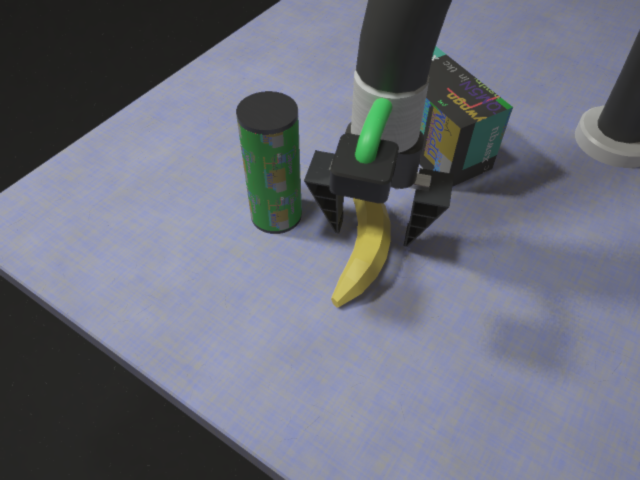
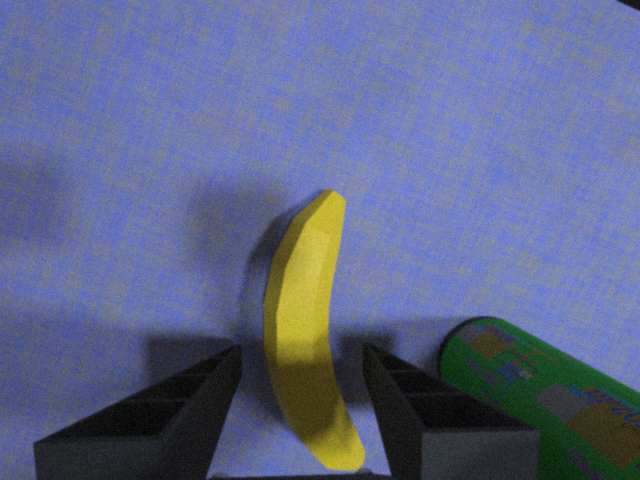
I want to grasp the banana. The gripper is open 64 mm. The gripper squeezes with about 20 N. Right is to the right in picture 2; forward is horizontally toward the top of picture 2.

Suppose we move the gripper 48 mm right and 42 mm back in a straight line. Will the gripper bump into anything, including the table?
Yes.
